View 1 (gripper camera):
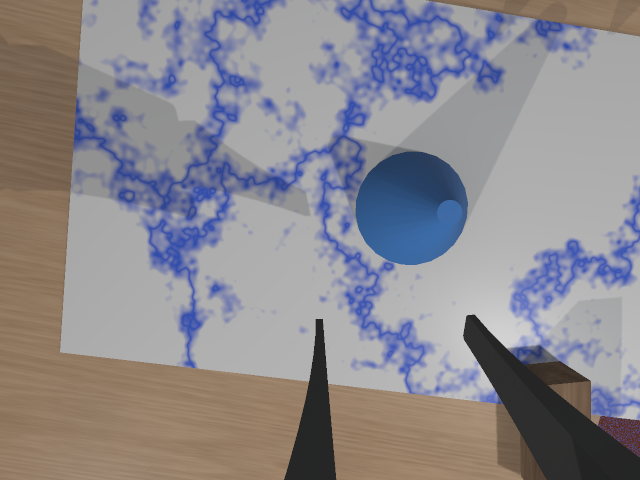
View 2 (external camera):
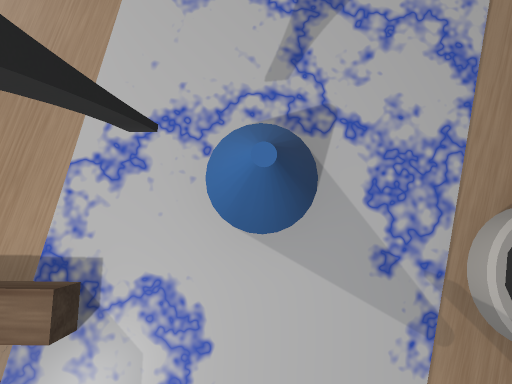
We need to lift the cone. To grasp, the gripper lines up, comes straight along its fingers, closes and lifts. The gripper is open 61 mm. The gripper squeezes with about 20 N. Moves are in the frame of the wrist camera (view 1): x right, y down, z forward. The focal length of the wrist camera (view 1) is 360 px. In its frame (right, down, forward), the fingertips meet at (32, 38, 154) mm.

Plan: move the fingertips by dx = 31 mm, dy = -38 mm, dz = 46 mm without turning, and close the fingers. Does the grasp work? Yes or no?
No

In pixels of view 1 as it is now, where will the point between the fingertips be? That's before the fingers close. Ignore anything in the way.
(432, 239)

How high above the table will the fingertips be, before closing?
39 mm

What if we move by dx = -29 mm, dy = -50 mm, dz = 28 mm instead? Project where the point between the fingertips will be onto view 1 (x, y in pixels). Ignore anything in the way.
(325, 214)

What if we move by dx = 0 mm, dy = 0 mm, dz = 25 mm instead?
(383, 315)

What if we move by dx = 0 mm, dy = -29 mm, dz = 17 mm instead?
(386, 258)
